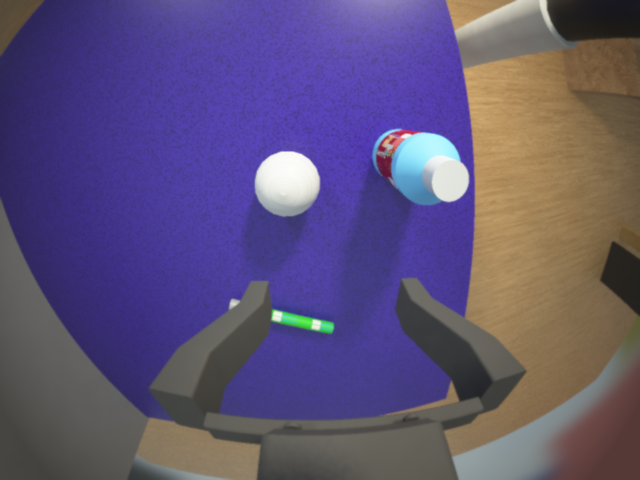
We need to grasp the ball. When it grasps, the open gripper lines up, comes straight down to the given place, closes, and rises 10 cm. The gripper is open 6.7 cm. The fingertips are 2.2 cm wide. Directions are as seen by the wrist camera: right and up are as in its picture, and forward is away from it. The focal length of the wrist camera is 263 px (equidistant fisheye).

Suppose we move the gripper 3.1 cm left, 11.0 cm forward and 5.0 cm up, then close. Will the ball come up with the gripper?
No

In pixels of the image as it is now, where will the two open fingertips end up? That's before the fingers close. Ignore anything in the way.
[259, 218] and [331, 217]
